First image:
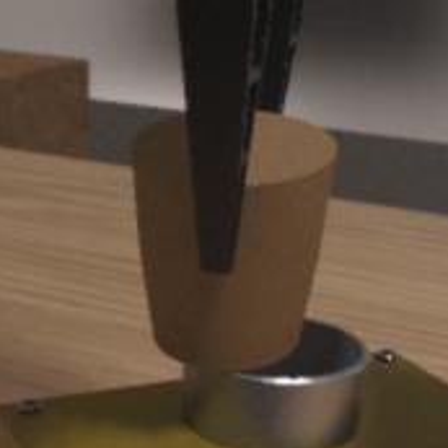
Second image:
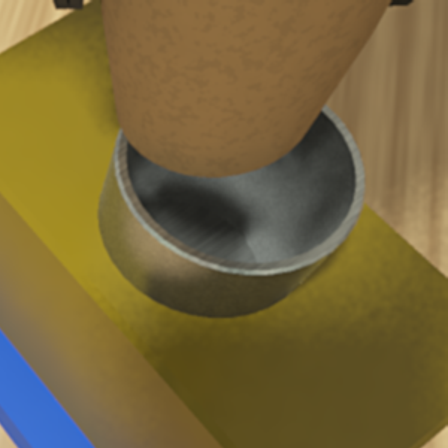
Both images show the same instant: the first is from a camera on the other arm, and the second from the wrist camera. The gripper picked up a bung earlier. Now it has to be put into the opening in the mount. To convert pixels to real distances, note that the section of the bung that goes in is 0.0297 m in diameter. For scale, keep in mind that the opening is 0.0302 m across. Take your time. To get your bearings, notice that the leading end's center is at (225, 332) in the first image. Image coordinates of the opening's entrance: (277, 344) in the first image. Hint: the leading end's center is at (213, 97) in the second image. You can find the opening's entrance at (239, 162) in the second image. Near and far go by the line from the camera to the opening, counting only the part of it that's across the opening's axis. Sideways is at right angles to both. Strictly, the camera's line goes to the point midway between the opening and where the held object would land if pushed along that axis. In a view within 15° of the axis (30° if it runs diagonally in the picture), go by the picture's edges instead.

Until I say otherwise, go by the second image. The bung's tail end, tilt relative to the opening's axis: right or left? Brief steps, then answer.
Leading end at (213, 97)
10 mm back along its center line: (226, 37)
If it were straight, that would be at (240, 37)
The difference has a component of 12.2 px left
At about 8.4 px/mm, that's 12.2 / 8.4 = 1.5 mm
Its tail end leans asin(1.5 / 10) = 9° that way, so its leading end points right
Final answer: Left

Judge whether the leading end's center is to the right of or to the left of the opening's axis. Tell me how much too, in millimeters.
7.1 mm left

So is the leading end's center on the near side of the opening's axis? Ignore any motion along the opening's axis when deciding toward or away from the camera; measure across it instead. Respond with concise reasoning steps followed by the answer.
The second image: leading end at (213, 97), opening at (239, 162)
The first image: leading end at (225, 332), opening at (277, 344)
Let g be the gap along the axis, d the offset away from the second image's camera, and s the offset to the right in the second image
s ≈ -7.1 mm
In the second image it looks 5.9 mm out along the axis: 0.66 g + 0.75 d + 0.04 s = 5.9
In the first image it looks 1.2 mm out along the axis: 0.94 g + 0.19 d + 0.29 s = 1.2
Solving: g = 2.2 mm, d = 6.3 mm
Final answer: No

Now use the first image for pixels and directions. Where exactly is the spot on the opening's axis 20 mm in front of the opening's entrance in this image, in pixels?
(289, 227)

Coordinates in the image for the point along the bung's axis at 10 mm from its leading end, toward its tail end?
(228, 278)

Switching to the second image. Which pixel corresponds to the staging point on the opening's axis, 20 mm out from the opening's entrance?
(310, 42)

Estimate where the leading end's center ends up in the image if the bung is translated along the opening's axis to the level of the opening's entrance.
(207, 109)

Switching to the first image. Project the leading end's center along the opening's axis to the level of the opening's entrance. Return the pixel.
(224, 345)

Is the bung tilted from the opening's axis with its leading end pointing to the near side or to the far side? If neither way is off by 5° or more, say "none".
Far side

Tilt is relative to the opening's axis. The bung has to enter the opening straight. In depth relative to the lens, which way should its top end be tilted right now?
Away from the lens
